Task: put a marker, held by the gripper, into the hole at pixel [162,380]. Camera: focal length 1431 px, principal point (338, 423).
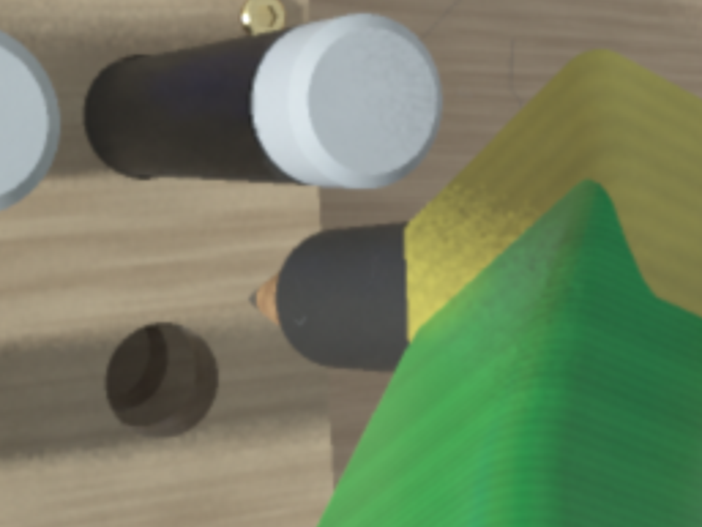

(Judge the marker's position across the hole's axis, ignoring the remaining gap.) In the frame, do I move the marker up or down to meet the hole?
down

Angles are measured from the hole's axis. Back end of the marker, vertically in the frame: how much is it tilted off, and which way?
6.0°, up

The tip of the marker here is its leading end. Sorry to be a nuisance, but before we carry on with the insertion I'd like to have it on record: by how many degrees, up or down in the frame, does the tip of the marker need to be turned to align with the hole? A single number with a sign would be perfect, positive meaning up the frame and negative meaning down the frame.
+6.0°

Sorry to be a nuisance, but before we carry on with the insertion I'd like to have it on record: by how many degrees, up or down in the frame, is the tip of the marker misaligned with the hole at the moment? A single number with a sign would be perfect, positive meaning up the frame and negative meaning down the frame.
-6.0°
